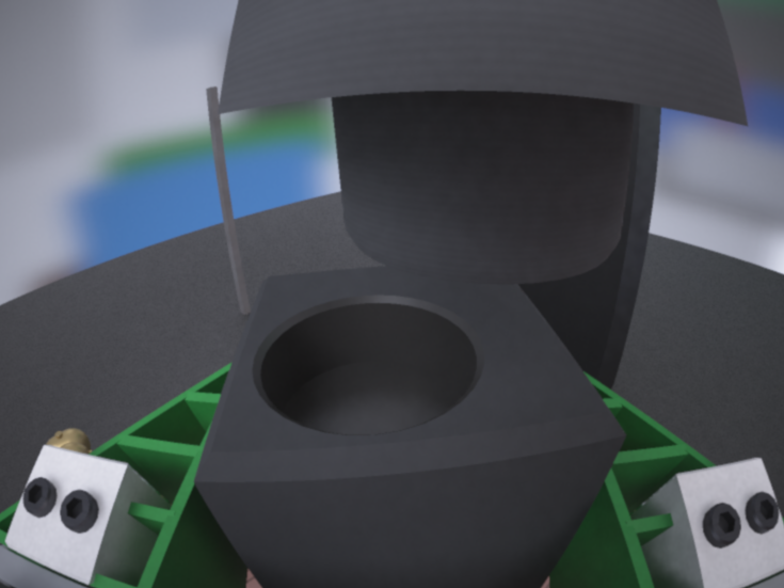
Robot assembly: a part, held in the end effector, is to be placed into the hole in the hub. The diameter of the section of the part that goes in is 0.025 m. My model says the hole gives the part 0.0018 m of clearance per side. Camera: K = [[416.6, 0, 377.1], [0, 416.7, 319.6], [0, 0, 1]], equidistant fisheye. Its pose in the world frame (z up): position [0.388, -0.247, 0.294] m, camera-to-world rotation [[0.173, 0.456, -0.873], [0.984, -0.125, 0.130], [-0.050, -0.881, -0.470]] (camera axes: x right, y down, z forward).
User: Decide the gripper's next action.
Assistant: Move the part 12.6 mm left and 7.5 mm to the far side. Then guide it straight in.
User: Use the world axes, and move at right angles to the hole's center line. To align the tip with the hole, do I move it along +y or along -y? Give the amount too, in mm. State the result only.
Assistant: -y, 10.4 mm
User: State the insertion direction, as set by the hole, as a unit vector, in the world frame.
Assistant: [-0.05, 0.01, -1.00]
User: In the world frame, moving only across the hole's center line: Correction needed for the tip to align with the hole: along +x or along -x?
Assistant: -x
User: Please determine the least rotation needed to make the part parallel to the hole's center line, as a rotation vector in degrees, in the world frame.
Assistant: [-1, 0, 0]
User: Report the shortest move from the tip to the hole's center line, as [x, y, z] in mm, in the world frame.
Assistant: [-10.4, -10.4, 0.4]
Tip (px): [482, 226]
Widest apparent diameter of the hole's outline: 218 px
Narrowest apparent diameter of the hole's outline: 129 px
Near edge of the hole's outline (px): [354, 429]
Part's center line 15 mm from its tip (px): [481, 60]
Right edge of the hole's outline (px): [476, 348]
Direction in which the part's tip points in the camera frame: [0.07, 0.85, 0.52]
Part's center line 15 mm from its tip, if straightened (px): [484, 60]
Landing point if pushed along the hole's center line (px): [470, 386]
